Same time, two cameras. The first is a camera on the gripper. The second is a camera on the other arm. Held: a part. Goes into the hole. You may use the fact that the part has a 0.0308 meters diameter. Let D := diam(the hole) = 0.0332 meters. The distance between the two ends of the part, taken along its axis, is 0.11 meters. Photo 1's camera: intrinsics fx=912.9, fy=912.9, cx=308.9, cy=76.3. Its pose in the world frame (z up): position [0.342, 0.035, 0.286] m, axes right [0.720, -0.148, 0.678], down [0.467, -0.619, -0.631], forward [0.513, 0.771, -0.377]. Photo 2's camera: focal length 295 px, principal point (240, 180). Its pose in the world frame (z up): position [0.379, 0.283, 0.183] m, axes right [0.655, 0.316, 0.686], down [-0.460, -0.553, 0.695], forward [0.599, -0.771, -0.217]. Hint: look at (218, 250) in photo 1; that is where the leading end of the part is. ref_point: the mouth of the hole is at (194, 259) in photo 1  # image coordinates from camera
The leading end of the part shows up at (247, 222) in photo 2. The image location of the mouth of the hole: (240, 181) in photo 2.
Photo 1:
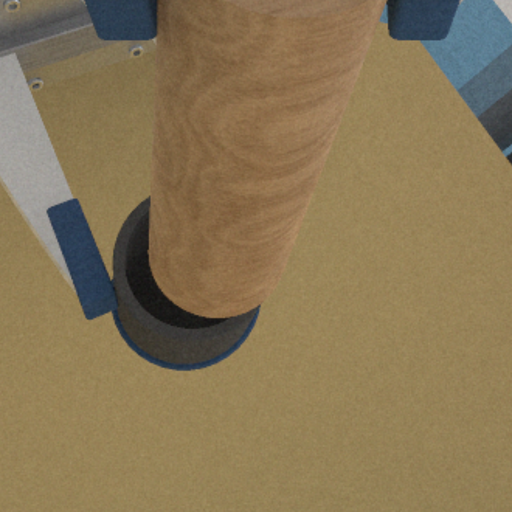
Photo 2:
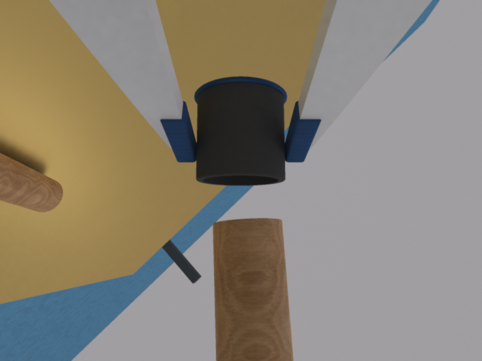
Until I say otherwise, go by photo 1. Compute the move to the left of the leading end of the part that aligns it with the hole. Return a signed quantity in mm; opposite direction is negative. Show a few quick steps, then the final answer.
Tip at (218, 250), hole at (194, 259)
Gap along the axis ≈ 18.2 mm
Pushed straight in, it lands at (212, 269)
Its miss has a component of 18.4 px to the right
Scale that way ≈ 4.14 px/mm
Offset = 18.4 / 4.14 = 4.4 mm
Final answer: 4.4

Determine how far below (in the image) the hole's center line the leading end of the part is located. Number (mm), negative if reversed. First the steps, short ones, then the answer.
Tip at (218, 250), hole at (194, 259)
Gap along the axis ≈ 18.2 mm
Pushed straight in, it lands at (212, 269)
Its miss has a component of 9.9 px toward the bottom of the picture
Scale that way ≈ 4.09 px/mm
Offset = 9.9 / 4.09 = 2.4 mm
Final answer: 2.4

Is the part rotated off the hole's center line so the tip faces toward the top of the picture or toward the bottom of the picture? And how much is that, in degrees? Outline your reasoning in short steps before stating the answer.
Tip at (218, 250)
50 mm back along its center line: (239, 145)
If it were straight, that would be at (240, 177)
The difference has a component of 32.9 px toward the top of the picture
At about 5.32 px/mm, that's 32.9 / 5.32 = 6.2 mm
Its tail end leans asin(6.2 / 50) = 7° that way, so its tip points toward the bottom of the picture
Final answer: 7 degrees down
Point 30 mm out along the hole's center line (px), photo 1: (202, 224)
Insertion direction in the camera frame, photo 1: [-0.17, 0.43, 0.89]
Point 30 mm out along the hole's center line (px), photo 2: (240, 250)
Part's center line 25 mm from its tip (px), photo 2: (250, 281)
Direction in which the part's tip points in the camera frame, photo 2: [-0.05, -0.97, 0.24]
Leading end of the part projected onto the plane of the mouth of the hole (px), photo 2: (247, 182)

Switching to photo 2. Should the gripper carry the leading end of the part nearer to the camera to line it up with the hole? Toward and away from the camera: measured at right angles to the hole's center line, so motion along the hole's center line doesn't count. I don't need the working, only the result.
Yes

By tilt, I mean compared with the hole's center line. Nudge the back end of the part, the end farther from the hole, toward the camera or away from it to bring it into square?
Away from it

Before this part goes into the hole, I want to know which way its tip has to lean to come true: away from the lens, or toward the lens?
Toward the lens
